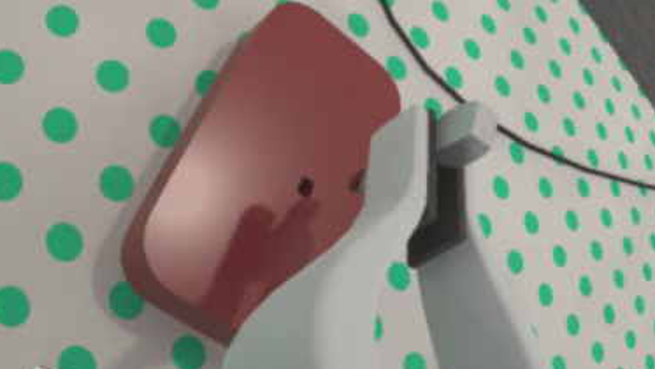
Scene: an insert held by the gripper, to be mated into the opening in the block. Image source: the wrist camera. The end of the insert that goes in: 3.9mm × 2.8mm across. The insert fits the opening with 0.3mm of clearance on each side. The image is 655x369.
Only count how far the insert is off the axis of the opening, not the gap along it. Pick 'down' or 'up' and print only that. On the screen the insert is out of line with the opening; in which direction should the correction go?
up

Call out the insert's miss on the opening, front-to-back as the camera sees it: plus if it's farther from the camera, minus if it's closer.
+4.4 mm

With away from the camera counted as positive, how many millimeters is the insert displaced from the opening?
4.4 mm

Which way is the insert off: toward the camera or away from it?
Away from the camera, 4.4 mm.

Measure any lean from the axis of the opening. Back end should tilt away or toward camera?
away

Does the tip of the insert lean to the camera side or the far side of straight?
It leans to the far side, by 3°.

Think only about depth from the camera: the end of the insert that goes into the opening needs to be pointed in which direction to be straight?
Toward the camera
